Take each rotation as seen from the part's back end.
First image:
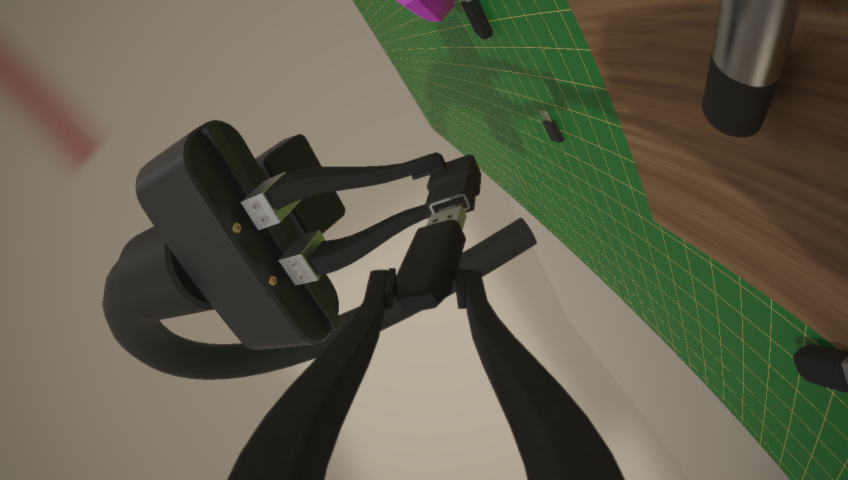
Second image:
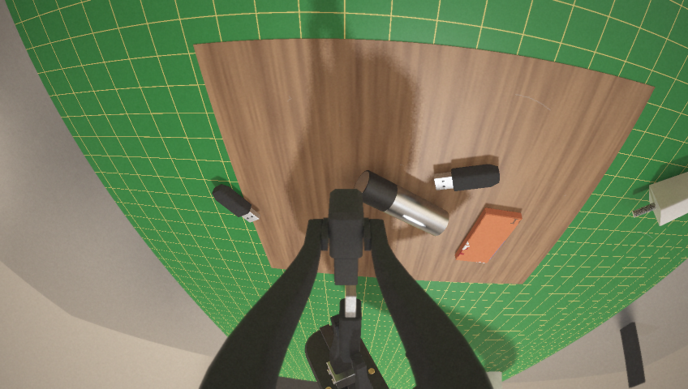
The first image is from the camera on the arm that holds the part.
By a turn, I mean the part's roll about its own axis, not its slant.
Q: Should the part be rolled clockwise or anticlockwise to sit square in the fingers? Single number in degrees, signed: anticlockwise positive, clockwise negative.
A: -25.8
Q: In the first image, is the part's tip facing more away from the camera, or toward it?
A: away
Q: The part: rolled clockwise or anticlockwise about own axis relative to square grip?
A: anticlockwise
